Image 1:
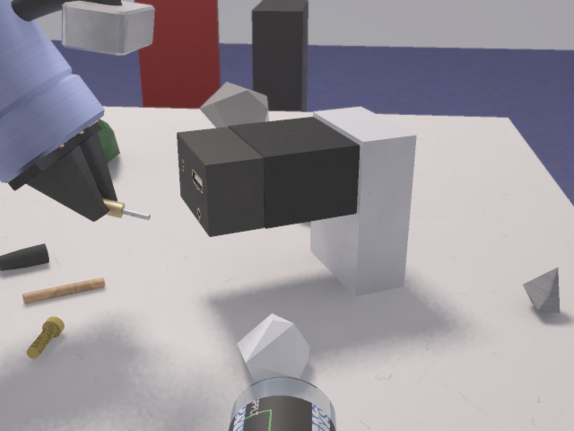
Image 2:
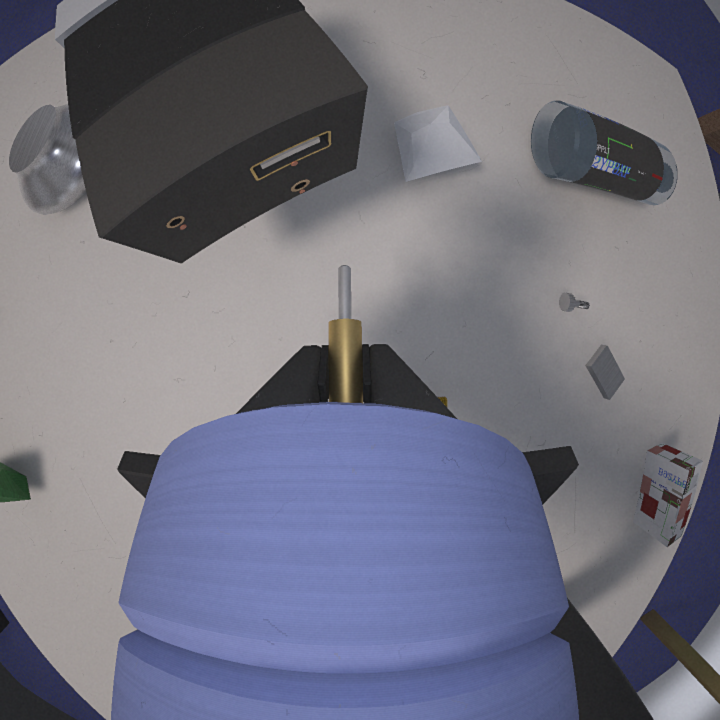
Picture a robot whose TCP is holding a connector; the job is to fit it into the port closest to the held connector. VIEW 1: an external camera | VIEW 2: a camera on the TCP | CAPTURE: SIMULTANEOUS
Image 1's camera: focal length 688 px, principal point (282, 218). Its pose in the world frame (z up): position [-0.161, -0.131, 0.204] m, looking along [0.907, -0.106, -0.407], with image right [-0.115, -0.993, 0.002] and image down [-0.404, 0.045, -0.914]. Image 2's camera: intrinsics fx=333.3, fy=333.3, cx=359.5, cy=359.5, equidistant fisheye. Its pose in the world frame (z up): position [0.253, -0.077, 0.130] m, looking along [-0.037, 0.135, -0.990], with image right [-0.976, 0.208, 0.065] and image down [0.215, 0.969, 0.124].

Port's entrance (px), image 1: (199, 213)
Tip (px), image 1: (149, 217)
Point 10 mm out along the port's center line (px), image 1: (184, 215)
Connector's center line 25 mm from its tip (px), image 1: (111, 208)
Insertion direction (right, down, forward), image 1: [0.93, -0.15, 0.34]
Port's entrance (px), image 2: (300, 185)
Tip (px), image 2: (344, 266)
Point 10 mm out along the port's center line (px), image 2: (313, 209)
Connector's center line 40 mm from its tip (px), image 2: (346, 395)
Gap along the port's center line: 32.4 mm
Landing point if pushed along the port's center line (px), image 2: (299, 183)
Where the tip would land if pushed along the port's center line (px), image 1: (198, 210)

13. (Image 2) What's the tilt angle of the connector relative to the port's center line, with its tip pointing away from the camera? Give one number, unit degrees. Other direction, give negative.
17

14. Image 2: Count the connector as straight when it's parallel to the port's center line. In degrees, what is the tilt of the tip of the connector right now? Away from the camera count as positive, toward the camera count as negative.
+17°

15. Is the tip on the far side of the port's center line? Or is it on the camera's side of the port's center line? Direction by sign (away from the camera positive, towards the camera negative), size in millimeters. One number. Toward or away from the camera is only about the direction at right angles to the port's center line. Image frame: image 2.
-2.1

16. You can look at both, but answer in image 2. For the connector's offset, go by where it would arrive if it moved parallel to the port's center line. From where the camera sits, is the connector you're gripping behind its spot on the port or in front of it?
In front

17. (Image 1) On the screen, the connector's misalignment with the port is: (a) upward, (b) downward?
(a) upward

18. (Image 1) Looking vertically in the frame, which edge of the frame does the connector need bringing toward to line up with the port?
The bottom edge

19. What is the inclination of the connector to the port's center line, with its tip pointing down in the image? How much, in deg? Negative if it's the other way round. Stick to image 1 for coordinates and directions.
23

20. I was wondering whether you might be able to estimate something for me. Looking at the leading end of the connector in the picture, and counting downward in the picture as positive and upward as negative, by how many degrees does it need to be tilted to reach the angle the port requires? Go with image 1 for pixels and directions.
-23°
